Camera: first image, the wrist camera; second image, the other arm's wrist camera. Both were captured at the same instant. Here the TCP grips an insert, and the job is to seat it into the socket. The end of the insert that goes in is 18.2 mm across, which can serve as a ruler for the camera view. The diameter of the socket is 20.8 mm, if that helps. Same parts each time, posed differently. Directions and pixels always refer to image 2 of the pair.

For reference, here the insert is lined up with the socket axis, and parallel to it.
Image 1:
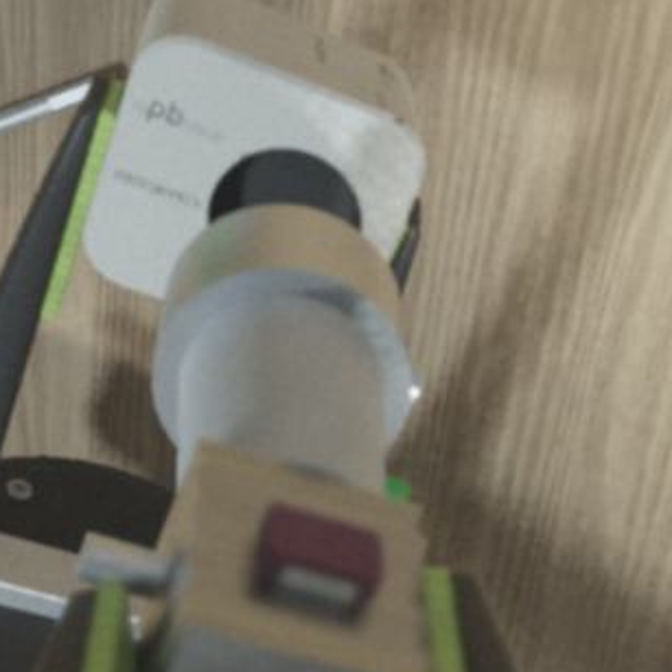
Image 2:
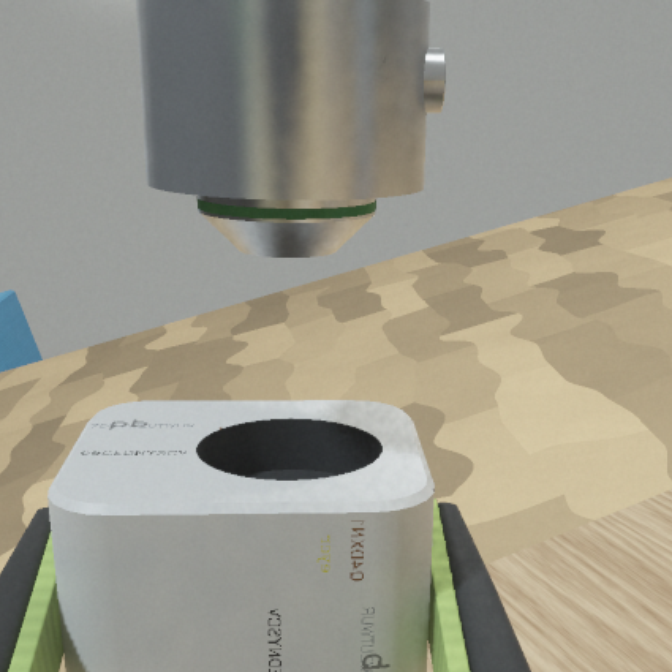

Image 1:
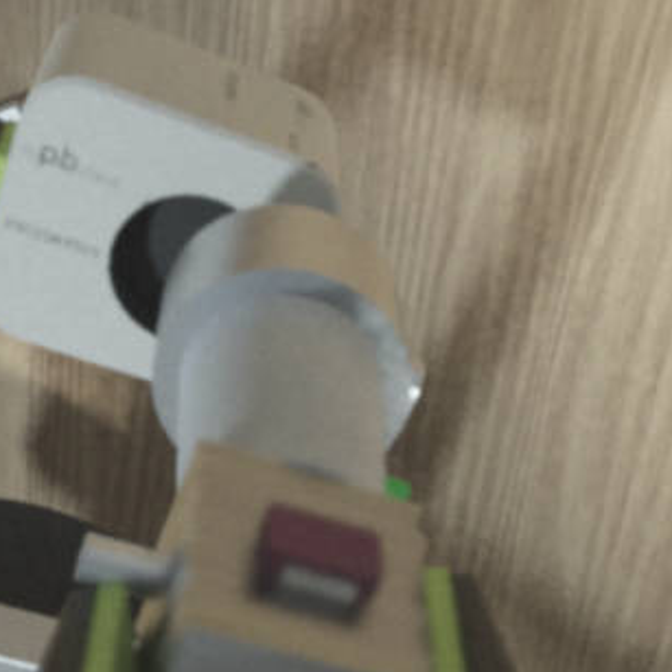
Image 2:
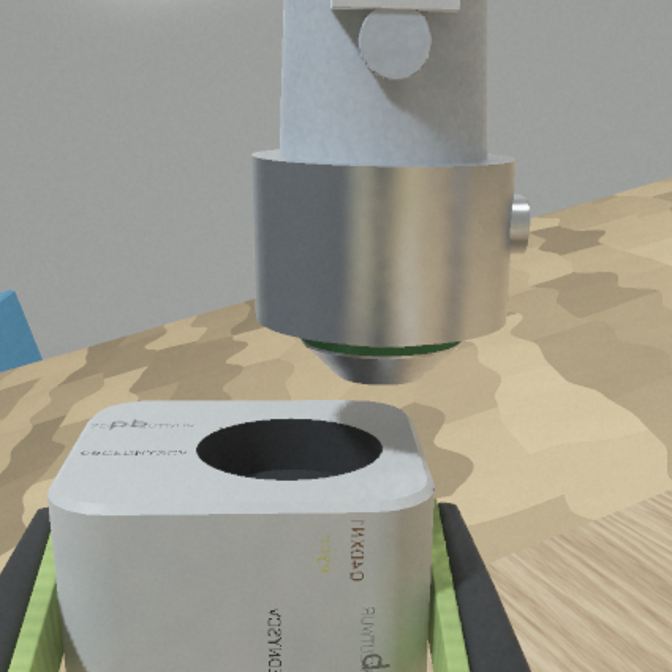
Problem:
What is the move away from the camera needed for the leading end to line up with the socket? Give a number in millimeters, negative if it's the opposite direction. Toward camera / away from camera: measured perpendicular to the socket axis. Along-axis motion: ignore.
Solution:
-5.2
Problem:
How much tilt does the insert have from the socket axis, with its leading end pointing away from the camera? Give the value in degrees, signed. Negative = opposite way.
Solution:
0
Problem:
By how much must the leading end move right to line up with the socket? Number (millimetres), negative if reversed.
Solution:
-10.2
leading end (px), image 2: [380, 373]
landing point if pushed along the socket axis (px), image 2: [379, 433]
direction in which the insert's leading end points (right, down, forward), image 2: [-0.02, 0.93, 0.36]
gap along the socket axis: 7.2 mm

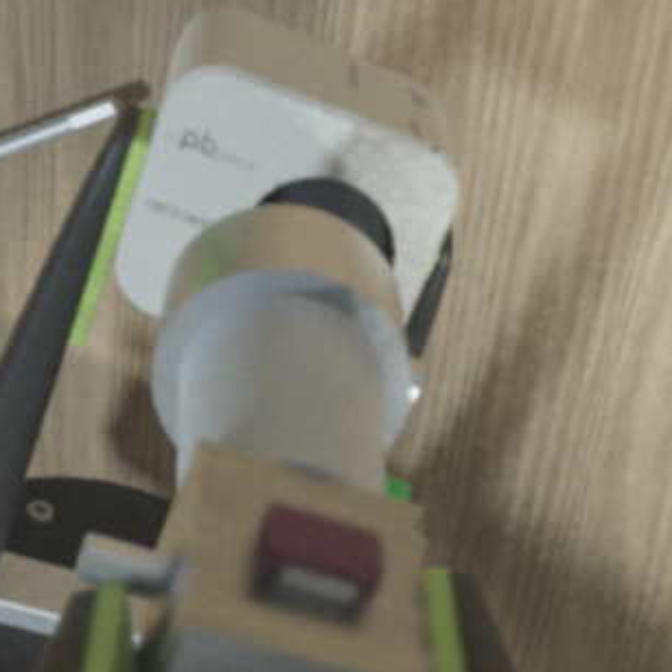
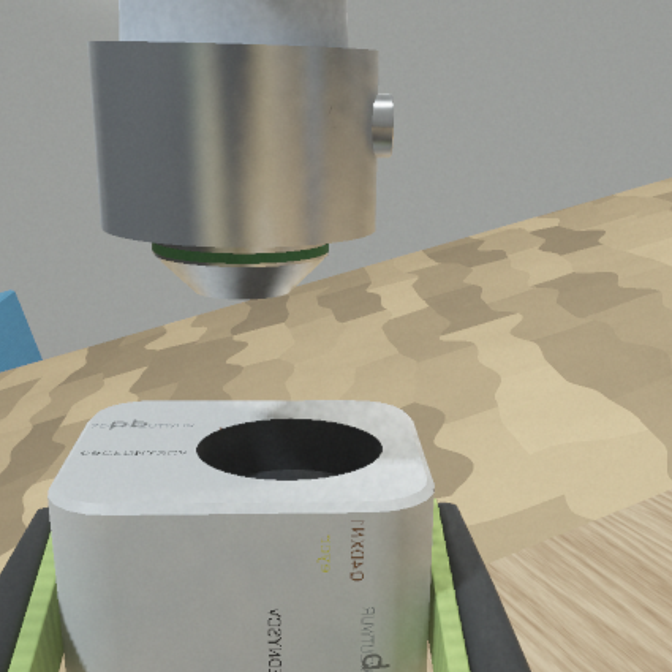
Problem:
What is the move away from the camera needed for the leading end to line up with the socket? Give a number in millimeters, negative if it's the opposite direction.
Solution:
-0.7
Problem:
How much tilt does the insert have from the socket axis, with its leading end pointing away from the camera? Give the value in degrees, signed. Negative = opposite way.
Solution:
0
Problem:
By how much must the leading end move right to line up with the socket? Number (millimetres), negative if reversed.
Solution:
4.8
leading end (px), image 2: [242, 290]
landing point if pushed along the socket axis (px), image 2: [246, 445]
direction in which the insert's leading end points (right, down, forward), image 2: [-0.03, 0.93, 0.36]
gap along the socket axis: 17.5 mm

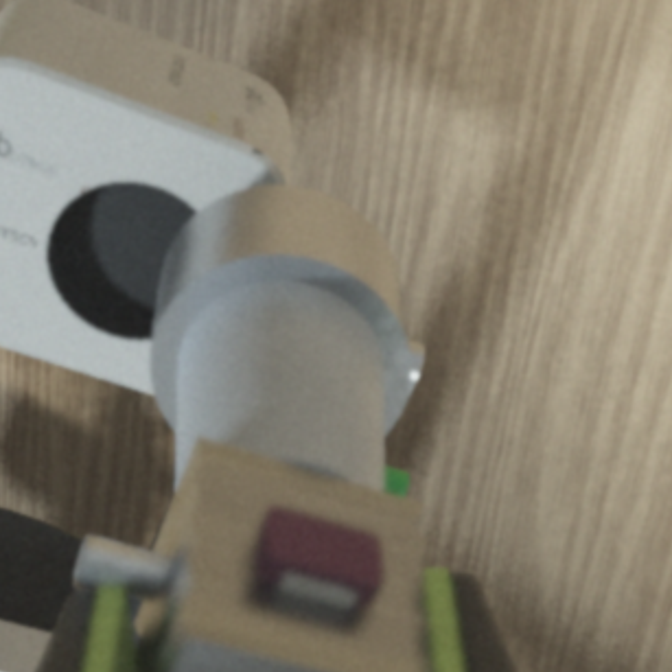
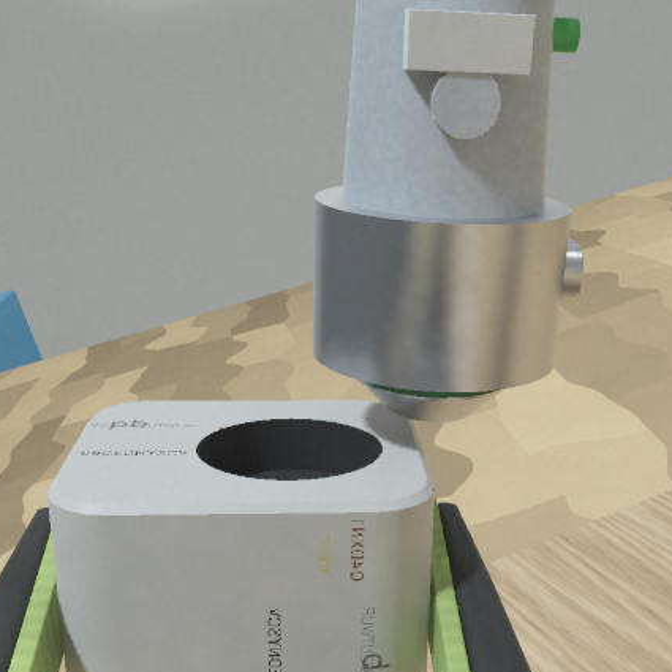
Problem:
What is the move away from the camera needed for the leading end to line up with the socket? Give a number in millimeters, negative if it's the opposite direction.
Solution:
-7.7
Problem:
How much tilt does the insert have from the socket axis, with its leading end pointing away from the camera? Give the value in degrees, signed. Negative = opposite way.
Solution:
2
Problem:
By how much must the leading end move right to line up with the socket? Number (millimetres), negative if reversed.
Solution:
-16.1
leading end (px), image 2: [430, 407]
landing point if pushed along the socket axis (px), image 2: [429, 427]
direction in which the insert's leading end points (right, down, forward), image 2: [-0.05, 0.92, 0.40]
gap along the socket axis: 2.6 mm

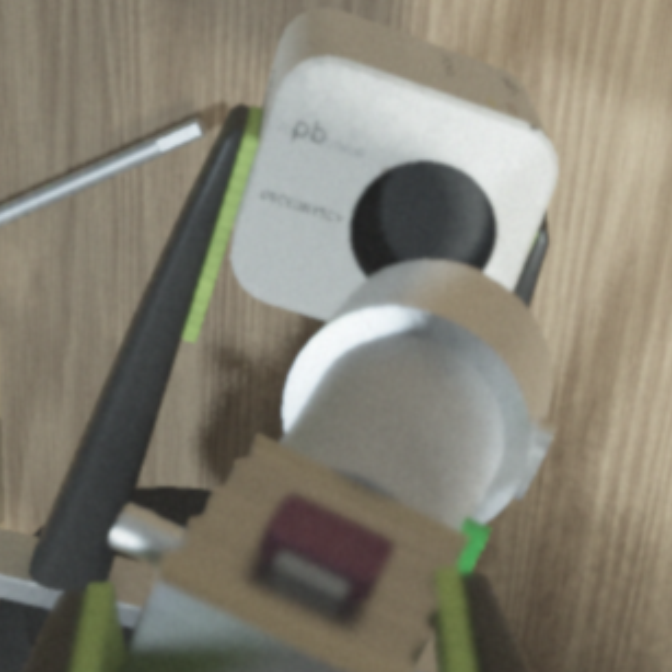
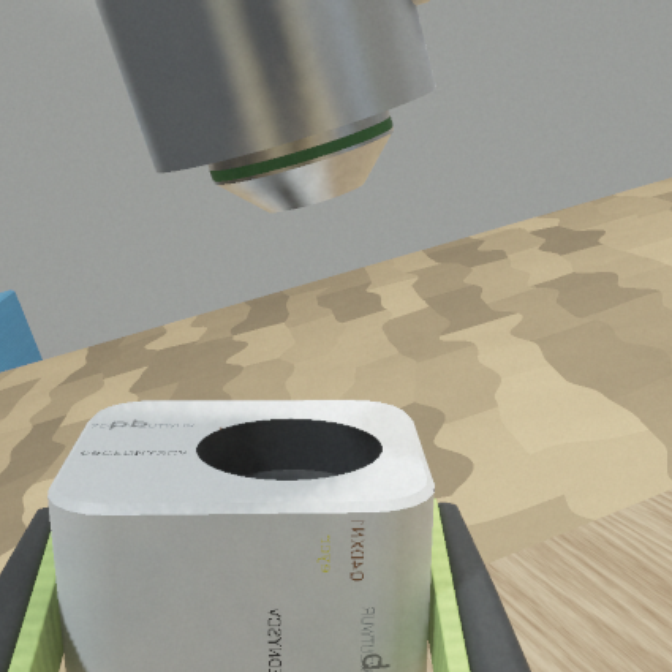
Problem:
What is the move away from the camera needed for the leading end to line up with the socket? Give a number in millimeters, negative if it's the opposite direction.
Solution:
4.4
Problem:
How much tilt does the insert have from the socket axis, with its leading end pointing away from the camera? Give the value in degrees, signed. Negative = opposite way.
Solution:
1
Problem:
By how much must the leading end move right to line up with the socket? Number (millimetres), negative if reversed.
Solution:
-2.9
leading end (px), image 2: [315, 196]
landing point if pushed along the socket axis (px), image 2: [316, 460]
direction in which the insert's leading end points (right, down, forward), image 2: [0.27, 0.88, 0.39]
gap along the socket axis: 27.9 mm
